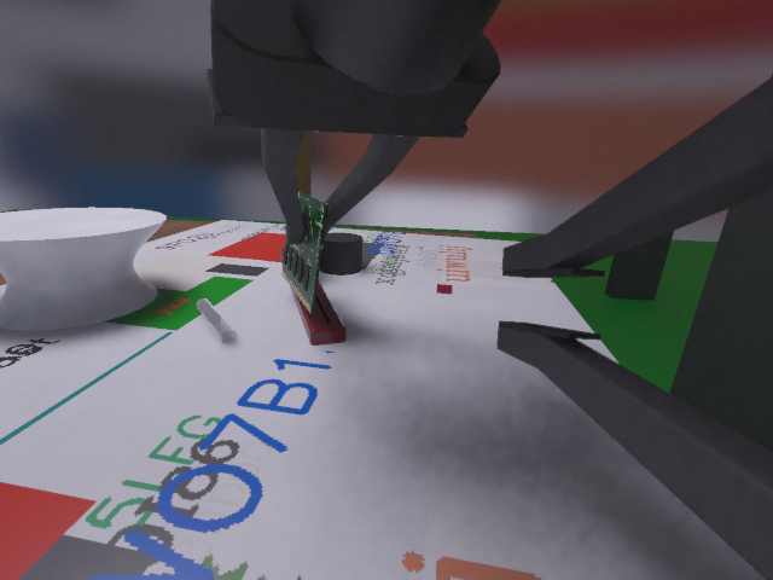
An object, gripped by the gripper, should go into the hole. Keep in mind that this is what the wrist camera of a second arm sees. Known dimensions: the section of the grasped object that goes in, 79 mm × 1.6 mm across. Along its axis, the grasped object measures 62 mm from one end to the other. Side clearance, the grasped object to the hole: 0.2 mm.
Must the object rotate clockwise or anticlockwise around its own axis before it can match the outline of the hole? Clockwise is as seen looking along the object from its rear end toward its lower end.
clockwise
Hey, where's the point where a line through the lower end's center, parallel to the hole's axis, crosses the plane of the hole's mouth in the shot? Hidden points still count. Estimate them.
(295, 301)
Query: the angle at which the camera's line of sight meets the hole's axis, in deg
69
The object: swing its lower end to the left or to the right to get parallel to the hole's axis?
right
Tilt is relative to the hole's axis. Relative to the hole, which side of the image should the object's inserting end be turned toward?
Right
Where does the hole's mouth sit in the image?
(317, 299)
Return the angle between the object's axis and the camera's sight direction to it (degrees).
72
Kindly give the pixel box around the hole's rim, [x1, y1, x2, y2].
[306, 281, 330, 322]
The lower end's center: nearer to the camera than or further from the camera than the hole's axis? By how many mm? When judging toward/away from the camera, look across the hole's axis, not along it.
Unclear from this view: probably between 6 mm nearer and 4 mm further. I'd look again from closer, or from another side.
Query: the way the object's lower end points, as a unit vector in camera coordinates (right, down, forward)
[-0.17, 0.95, 0.26]
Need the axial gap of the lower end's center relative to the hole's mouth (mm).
7
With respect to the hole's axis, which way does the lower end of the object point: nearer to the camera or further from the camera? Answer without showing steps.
nearer
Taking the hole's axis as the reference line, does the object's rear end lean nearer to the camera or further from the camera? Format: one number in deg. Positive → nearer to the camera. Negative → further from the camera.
-2
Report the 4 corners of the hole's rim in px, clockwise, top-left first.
(306, 281), (309, 281), (330, 322), (327, 322)
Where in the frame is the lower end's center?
(295, 291)
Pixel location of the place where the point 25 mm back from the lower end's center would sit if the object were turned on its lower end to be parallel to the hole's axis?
(294, 254)
